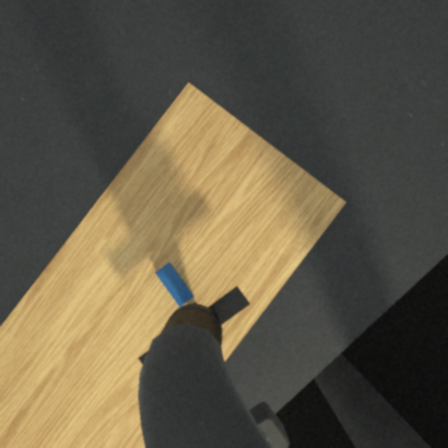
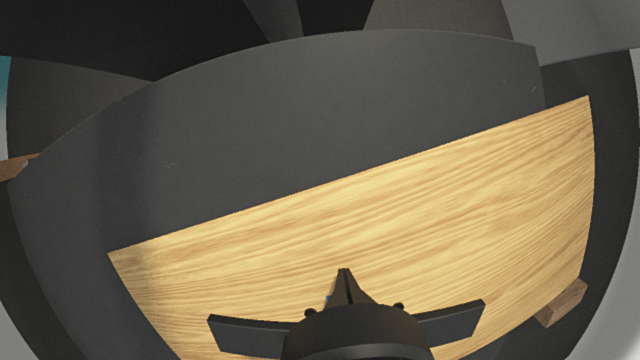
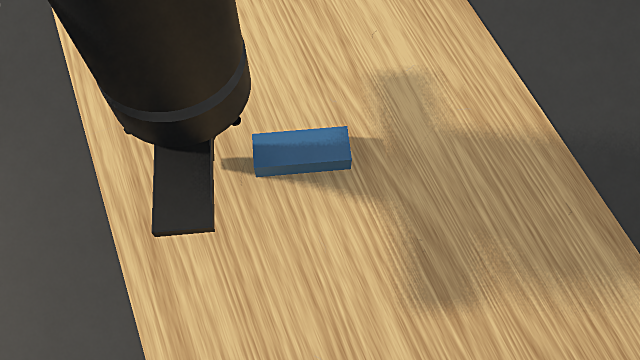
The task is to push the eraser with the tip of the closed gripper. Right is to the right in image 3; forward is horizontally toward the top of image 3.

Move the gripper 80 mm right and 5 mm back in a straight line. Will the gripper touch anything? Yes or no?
Yes
